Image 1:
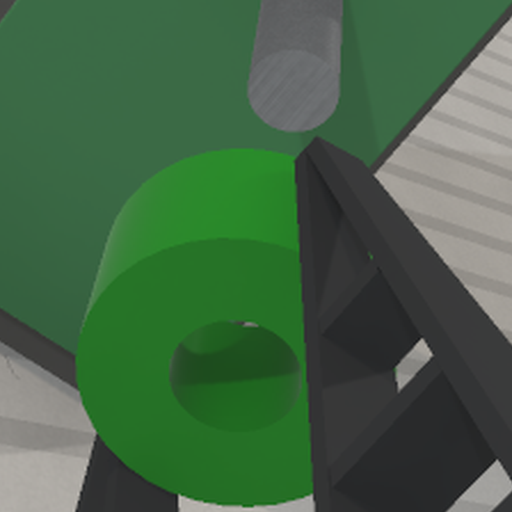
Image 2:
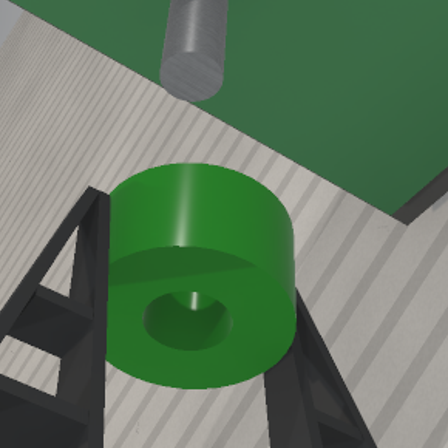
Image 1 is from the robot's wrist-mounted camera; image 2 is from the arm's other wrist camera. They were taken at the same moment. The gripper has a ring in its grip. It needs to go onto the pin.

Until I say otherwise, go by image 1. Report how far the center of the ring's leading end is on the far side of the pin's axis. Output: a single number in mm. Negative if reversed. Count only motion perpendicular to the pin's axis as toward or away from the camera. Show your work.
Image 1: leading end at (248, 274), pin at (293, 91)
Image 2: leading end at (194, 234), pin at (191, 77)
Let g be the gap along the axis, d the offset away from image 1's camera, and s the offset to the right in image 1
s ≈ -2.2 mm
In image 1 it looks 16.3 mm out along the axis: 0.48 g + 0.87 d + 0.01 s = 16.3
In image 2 it looks 20.1 mm out along the axis: 0.63 g - 0.01 d - 0.77 s = 20.1
Solving: g = 29.3 mm, d = 2.6 mm
Answer: 2.6
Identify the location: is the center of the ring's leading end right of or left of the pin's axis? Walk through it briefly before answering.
Leading end at (248, 274), pin at (293, 91)
Gap along the axis ≈ 29.0 mm
Pushed straight on, it lands at (270, 110)
Its miss has a component of 20.8 px left
Scale that way ≈ 9.29 px/mm
Offset = 20.8 / 9.29 = 2.2 mm
Answer: Left
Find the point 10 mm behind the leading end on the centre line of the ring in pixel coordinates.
(238, 349)
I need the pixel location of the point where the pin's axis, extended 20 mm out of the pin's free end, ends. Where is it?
(282, 195)
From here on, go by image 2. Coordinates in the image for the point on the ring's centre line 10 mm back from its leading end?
(189, 298)
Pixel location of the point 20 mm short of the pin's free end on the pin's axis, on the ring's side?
(181, 170)
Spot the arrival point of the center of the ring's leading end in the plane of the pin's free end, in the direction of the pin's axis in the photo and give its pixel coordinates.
(206, 89)
